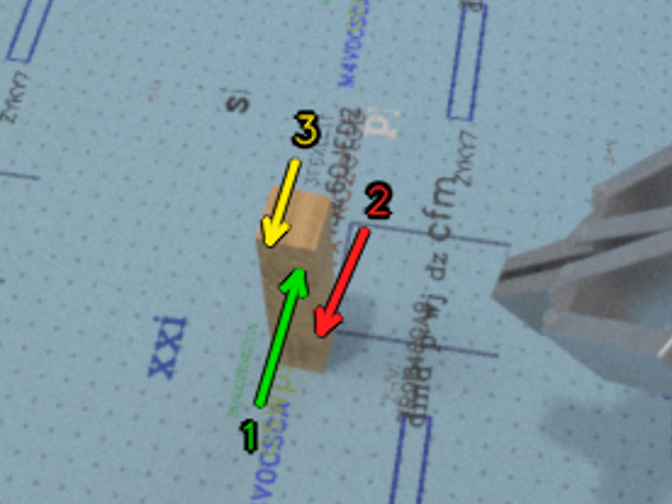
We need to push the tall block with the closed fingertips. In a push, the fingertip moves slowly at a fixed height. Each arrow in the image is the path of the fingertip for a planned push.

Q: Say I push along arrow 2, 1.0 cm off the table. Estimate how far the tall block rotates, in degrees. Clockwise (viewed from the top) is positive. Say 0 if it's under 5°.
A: 43
